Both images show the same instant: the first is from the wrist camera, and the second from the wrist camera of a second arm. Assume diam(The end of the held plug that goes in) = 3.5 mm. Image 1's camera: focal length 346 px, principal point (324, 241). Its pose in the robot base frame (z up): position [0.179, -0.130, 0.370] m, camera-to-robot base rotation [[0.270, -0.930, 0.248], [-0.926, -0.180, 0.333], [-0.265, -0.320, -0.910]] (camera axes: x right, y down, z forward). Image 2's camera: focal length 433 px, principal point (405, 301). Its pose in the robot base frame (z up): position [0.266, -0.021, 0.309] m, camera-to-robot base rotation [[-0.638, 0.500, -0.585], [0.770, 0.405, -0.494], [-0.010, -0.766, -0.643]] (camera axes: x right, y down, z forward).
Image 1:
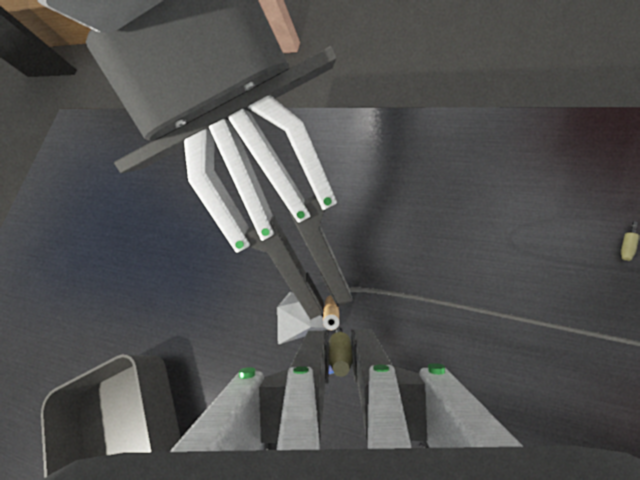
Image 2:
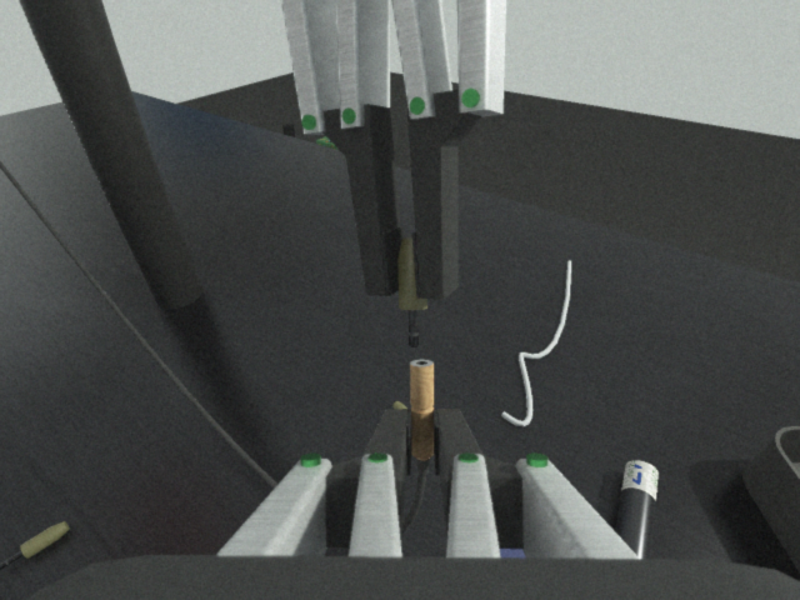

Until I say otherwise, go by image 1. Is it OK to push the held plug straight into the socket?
No. Move the held plug 4.2 mm left and 2.4 mm closer to the camera. Then push it straight in.
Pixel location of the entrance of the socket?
(331, 322)
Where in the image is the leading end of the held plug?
(339, 330)
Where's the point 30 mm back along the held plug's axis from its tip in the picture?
(340, 359)
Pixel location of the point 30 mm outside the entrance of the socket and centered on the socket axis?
(330, 348)
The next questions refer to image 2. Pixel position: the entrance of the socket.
(421, 363)
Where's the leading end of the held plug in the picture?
(413, 346)
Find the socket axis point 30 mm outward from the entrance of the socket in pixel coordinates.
(420, 276)
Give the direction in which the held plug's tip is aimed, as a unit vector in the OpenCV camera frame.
[0.02, 0.98, 0.17]
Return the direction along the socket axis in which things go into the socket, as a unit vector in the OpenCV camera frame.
[0.02, 0.99, 0.17]
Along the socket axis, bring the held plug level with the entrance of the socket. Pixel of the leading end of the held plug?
(414, 359)
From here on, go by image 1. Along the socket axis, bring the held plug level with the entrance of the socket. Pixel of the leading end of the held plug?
(339, 326)
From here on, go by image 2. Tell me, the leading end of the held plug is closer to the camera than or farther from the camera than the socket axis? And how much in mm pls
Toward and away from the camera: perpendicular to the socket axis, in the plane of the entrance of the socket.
farther, 4.0 mm
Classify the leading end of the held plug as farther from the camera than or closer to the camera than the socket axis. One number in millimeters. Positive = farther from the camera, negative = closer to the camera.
+4.0
